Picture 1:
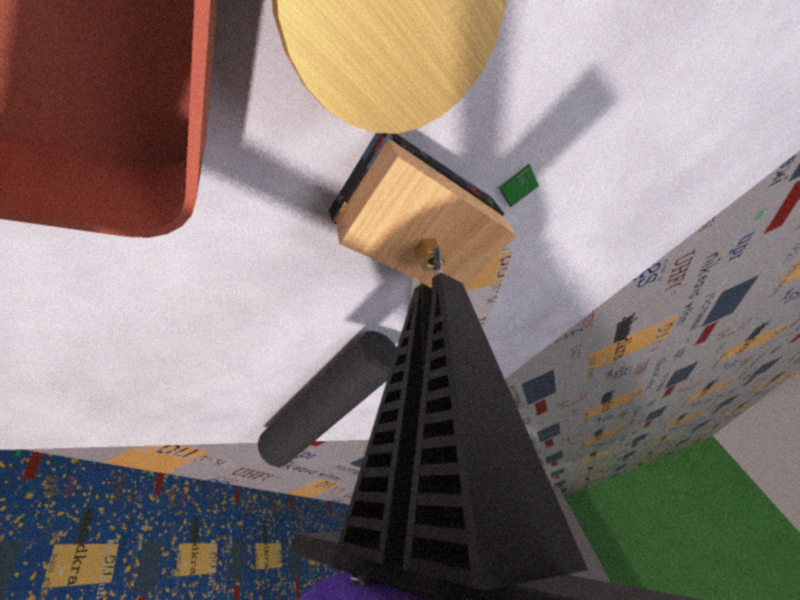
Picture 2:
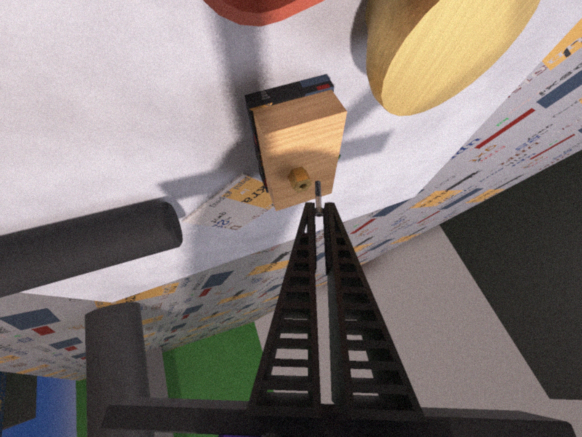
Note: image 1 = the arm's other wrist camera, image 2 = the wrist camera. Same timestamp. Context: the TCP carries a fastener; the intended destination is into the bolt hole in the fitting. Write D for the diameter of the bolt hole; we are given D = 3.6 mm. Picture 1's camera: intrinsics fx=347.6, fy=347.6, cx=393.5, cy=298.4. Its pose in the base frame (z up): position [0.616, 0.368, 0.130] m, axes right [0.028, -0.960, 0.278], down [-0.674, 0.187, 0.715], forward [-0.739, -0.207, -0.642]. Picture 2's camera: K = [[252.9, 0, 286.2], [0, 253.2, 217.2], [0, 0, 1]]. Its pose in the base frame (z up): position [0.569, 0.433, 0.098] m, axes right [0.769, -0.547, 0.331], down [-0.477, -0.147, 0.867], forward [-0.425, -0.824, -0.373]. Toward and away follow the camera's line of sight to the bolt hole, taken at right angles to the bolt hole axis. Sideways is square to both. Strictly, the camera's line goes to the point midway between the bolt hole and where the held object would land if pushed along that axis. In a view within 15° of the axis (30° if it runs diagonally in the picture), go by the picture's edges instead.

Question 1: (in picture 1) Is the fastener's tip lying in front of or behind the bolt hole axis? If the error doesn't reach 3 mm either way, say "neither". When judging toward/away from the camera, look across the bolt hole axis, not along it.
in front
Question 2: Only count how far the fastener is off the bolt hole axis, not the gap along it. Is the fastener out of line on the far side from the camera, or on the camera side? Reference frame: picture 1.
On the camera side, 7.3 mm.
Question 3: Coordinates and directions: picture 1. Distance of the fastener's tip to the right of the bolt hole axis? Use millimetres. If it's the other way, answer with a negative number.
3.3
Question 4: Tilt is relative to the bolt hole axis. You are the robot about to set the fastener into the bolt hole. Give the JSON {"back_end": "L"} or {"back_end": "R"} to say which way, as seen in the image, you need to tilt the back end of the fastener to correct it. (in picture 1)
{"back_end": "R"}
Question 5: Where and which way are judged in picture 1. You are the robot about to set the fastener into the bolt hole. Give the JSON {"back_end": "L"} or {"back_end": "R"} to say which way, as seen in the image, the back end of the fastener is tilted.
{"back_end": "L"}
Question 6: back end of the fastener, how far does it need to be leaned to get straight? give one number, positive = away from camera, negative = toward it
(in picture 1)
-11°
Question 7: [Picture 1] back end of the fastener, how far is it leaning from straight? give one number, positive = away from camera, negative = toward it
+11°
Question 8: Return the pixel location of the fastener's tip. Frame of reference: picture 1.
(436, 249)
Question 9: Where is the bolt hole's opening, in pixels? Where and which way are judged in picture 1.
(432, 262)
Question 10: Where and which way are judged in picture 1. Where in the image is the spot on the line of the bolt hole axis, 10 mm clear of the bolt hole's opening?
(439, 278)
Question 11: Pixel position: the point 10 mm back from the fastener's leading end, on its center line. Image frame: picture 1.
(437, 272)
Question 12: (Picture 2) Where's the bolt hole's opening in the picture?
(303, 186)
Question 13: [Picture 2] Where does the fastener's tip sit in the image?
(317, 182)
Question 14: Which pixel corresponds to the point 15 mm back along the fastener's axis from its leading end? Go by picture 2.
(318, 207)
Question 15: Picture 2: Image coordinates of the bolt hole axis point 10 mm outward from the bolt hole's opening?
(310, 201)
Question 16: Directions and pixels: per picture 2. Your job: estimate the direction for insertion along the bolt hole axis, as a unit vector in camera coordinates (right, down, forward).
[-0.33, -0.81, 0.48]
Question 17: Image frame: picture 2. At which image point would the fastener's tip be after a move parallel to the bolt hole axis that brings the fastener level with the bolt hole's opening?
(315, 177)
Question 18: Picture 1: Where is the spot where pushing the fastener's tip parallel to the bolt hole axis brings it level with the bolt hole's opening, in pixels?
(434, 244)
